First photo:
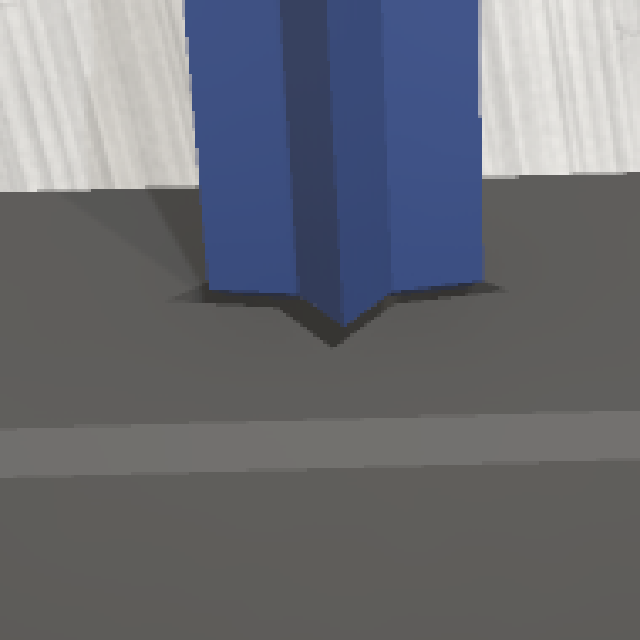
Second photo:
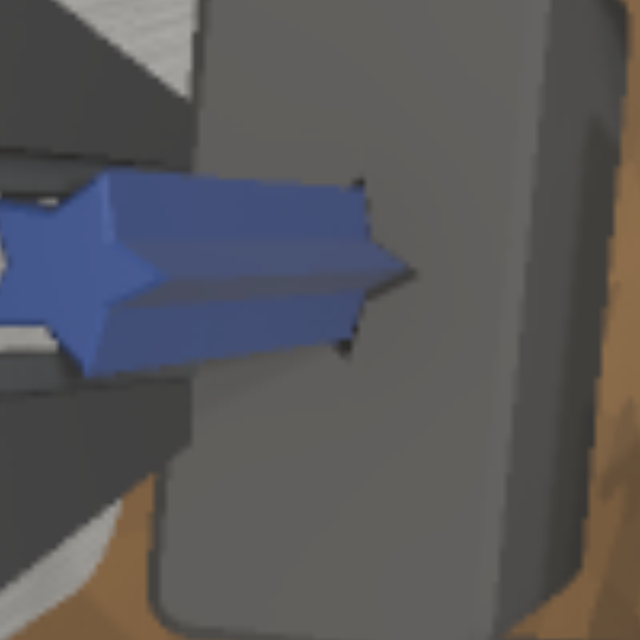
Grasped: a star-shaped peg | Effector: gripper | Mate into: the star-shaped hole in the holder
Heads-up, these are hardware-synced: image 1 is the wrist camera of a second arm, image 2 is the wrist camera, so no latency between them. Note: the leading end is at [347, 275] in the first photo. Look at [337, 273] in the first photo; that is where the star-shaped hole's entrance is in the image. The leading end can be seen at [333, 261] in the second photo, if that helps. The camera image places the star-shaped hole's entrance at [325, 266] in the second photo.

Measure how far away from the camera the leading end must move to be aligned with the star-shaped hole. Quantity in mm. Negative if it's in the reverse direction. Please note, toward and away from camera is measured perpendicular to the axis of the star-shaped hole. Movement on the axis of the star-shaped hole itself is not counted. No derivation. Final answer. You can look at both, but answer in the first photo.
0.5
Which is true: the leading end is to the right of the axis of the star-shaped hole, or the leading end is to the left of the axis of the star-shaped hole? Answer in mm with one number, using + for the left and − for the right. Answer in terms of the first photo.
-0.3
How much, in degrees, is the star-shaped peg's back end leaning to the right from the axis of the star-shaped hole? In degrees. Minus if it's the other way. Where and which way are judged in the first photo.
0
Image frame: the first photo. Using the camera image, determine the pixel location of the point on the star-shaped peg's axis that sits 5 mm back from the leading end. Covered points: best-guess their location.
[340, 138]
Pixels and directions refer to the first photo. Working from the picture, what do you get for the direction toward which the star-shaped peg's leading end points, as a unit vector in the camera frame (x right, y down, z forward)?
[0.03, 0.81, 0.59]
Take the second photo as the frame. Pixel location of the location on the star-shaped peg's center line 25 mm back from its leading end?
[246, 264]
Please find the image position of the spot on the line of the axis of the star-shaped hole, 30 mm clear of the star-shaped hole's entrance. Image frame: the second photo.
[217, 270]
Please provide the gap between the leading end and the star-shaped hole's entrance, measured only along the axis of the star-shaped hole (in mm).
0.2
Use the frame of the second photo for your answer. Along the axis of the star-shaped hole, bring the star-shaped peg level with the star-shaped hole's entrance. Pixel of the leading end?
[334, 261]
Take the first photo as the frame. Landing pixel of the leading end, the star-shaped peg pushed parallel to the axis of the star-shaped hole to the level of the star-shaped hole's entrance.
[347, 279]
